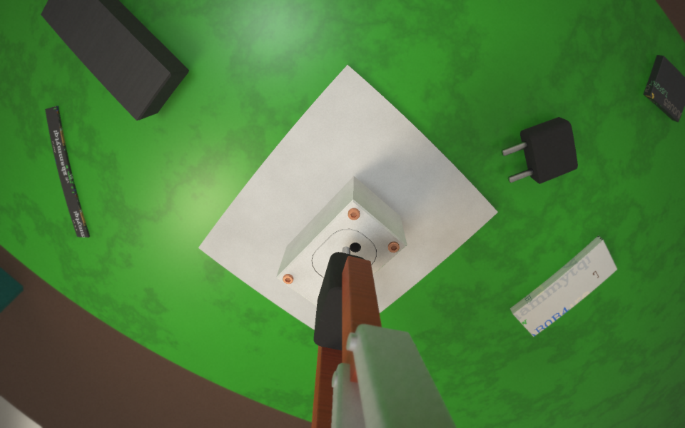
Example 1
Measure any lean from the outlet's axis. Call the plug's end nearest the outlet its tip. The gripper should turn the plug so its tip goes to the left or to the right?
So the tip goes to the right.
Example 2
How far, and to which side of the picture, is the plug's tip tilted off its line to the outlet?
2° to the left
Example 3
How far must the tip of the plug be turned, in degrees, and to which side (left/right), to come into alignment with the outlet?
2 degrees, right
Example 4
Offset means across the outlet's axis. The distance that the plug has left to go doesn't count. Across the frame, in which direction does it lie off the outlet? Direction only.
left
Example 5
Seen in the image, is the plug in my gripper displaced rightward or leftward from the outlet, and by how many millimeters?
Leftward, 1 mm
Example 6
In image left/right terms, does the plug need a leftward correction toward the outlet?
No
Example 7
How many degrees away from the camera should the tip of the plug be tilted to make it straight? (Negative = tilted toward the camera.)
-3°
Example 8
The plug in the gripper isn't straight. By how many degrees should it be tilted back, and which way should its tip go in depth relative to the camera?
3°, tip toward the camera
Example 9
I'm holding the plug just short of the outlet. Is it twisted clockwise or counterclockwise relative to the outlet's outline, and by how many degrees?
Counterclockwise, 26 degrees.
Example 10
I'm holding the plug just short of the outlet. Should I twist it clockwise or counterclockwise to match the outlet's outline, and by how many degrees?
Clockwise, 26 degrees.
